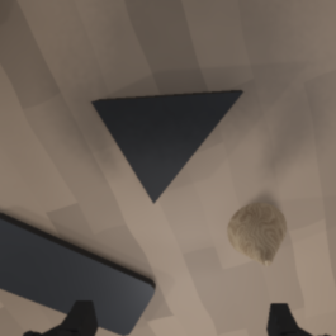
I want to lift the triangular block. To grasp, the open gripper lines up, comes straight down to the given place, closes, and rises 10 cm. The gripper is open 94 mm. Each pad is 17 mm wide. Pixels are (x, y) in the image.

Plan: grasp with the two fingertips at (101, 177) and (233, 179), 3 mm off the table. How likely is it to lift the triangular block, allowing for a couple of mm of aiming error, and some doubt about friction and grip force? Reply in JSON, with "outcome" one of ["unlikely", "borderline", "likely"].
{"outcome": "borderline"}
